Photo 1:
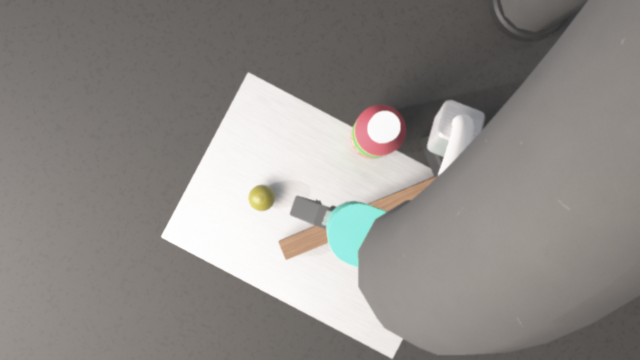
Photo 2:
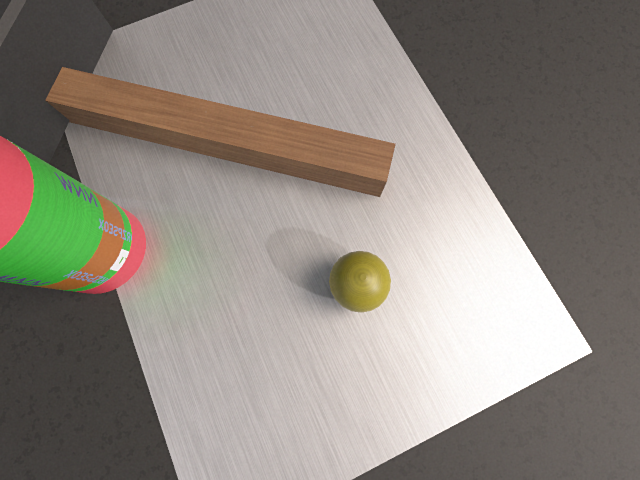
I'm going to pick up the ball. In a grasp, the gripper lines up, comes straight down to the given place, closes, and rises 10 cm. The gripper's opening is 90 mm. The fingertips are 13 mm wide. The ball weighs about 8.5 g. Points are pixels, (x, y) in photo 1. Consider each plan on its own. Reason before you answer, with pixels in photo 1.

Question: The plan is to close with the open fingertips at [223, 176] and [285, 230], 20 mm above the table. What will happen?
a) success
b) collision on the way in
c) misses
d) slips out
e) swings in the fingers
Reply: Way in: a finger hits the mallet at [286, 238].
Answer: b

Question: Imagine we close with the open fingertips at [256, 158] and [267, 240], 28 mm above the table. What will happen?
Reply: Way in: clear.
The fingers overlap it by 2 mm from their tips.
They meet a corner or a slope.
That's too steep for friction to hold.
Answer: It slips out of the fingers as they lift.

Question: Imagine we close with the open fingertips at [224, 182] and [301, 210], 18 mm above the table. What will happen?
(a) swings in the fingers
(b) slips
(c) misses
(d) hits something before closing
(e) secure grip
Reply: Way in: clear.
The fingers overlap it by 12 mm from their tips.
Width at the pads: 28 mm
Once gripped, the pads press on it about 10° from head-on.
Weight: about 8.5 g
Center of mass: [261, 198], 2 mm horizontally from the middle of where it's gripped
The pads can hold that.
Answer: e

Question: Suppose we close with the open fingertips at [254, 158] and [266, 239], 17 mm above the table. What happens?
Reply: Way in: clear.
The fingers overlap it by 13 mm from their tips.
Width at the pads: 29 mm
Once gripped, the pads press on it about 10° from head-on.
Weight: about 8.5 g
Center of mass: [261, 198], 1 mm horizontally from the middle of where it's gripped
The pads can hold that.
Answer: It's held firmly, and lifts cleanly.

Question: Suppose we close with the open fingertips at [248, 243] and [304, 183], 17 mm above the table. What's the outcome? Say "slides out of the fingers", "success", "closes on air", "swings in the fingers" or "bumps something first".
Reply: Way in: clear.
Between the pads: nothing. They close 2 mm to the side of it.
Answer: closes on air

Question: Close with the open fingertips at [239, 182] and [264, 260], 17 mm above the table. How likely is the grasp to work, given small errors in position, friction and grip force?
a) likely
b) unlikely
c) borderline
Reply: Way in: clear.
The fingers overlap it by 7 mm from their tips.
They only catch its edge, so the first finger pushes it aside.
Answer: b

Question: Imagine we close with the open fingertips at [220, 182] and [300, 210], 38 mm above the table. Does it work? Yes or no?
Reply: Way in: clear.
Between the pads: nothing. They close 8 mm short of it.
Answer: No

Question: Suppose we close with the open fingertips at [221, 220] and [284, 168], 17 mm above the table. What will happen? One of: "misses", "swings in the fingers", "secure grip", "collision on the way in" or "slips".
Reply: Way in: clear.
The fingers overlap it by 13 mm from their tips.
Width at the pads: 28 mm
Once gripped, the pads press on it about 15° from head-on.
Weight: about 8.5 g
Center of mass: [261, 198], 8 mm horizontally from the middle of where it's gripped
The pads can hold that.
Answer: secure grip
